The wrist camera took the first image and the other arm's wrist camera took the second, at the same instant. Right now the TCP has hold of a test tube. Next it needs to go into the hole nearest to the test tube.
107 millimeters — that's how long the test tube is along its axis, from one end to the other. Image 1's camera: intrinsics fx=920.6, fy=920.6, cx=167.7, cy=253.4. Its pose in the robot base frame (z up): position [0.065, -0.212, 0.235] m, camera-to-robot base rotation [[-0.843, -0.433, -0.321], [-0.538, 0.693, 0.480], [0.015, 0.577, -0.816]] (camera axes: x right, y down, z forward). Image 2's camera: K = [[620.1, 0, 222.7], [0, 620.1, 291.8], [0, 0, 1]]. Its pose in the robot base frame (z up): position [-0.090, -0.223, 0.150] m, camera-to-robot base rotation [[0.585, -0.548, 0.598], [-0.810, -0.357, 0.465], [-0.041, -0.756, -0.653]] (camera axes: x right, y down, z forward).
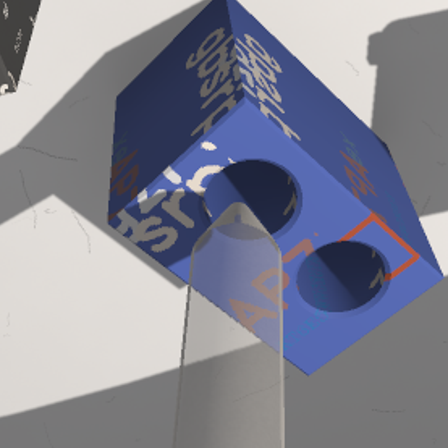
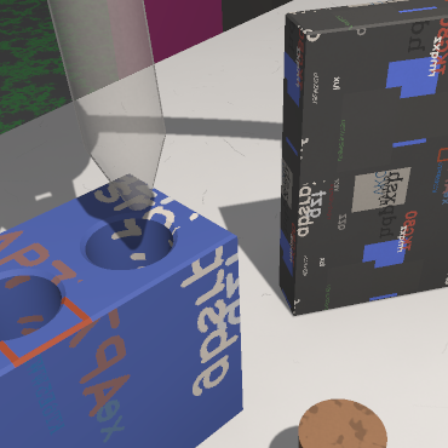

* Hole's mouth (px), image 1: (250, 203)
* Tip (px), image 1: (238, 210)
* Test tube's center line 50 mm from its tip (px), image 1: (230, 388)
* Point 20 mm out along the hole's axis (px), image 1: (259, 257)
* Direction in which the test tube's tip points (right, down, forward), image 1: [0.08, -0.64, 0.77]
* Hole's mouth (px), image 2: (128, 239)
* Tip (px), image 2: (139, 205)
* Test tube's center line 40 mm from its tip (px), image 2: (100, 20)
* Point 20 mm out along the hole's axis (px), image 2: (115, 163)
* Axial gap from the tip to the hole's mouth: 7.2 mm
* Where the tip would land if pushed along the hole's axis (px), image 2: (143, 231)
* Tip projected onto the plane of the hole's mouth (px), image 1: (235, 192)
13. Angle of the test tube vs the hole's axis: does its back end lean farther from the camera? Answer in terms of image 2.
Yes
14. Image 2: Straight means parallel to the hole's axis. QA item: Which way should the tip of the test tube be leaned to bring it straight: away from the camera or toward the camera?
The tip should be leaned 7° away from the camera.
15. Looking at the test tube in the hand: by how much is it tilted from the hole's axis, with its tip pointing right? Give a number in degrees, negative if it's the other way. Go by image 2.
3
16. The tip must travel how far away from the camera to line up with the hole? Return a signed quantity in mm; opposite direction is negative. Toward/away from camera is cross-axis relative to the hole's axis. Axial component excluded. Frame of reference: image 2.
-2.5
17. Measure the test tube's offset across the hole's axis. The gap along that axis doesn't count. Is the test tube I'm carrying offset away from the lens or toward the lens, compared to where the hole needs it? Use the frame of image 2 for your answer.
It's offset away from the lens.
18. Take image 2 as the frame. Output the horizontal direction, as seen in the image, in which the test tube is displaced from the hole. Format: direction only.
right
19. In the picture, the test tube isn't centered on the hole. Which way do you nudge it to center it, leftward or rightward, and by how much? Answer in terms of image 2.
Leftward, 3.6 mm
